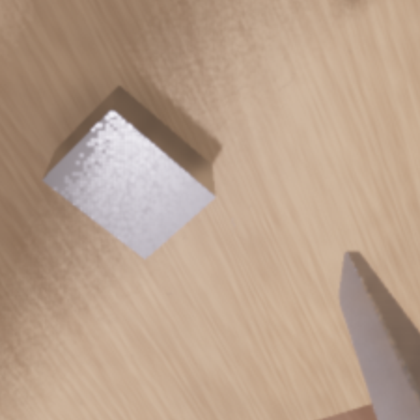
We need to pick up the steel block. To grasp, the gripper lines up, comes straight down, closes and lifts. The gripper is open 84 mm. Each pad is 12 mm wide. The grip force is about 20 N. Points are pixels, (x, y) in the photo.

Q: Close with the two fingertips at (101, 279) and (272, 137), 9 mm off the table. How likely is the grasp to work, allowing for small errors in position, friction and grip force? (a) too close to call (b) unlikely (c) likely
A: c
